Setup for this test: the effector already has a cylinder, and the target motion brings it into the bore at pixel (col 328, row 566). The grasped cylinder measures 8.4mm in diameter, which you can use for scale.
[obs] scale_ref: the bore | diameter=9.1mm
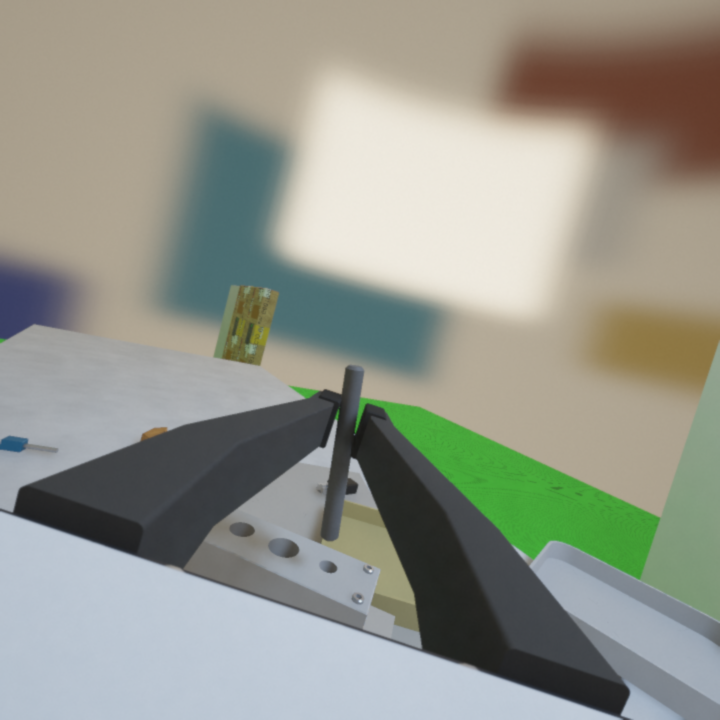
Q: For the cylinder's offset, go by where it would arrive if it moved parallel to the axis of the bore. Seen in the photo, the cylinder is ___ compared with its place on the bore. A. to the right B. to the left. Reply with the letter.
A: B
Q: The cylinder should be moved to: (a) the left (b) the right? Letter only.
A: b
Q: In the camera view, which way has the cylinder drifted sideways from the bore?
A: To the left
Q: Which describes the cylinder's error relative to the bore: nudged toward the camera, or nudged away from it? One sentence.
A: It's nudged toward the camera.
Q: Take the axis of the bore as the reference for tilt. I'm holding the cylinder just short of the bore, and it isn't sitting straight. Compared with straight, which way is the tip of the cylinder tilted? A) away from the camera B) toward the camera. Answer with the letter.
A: A
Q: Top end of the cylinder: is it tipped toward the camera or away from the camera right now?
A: toward
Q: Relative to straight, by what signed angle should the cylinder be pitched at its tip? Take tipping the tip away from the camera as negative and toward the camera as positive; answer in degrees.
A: +3°
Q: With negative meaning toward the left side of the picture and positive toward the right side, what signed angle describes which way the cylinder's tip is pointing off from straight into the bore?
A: +6°
